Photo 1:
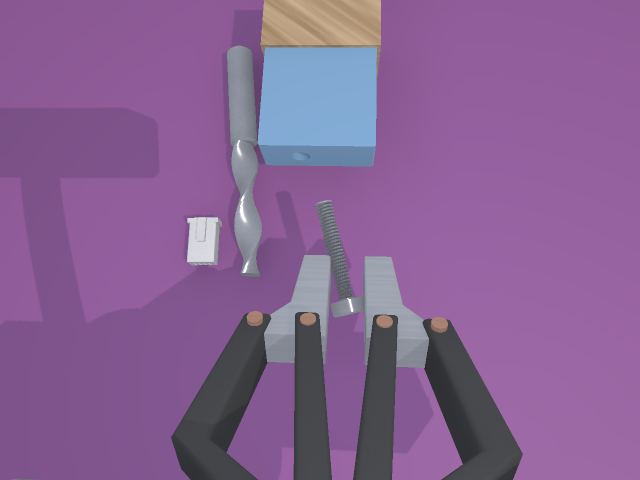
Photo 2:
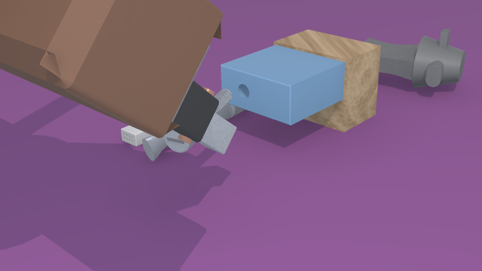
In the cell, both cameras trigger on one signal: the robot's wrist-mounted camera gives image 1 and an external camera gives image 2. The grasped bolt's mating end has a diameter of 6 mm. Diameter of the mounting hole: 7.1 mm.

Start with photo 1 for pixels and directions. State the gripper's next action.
Swing the grasped bolt's back end 15.3° left and 5.2° to the near side, pivoting on its leading end. Shift the grasped bolt 8.9 mm left and 7.9 mm to the far side. Then slide it straight in.
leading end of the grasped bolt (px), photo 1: (323, 202)
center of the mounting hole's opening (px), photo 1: (300, 156)
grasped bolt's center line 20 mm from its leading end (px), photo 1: (336, 258)
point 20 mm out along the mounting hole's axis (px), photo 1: (298, 207)
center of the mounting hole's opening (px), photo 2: (243, 91)
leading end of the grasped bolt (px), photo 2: (226, 94)
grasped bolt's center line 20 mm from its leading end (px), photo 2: (202, 116)
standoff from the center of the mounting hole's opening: 20.6 mm
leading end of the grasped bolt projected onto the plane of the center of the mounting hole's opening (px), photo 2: (259, 81)
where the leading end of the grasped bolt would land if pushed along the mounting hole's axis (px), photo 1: (325, 148)
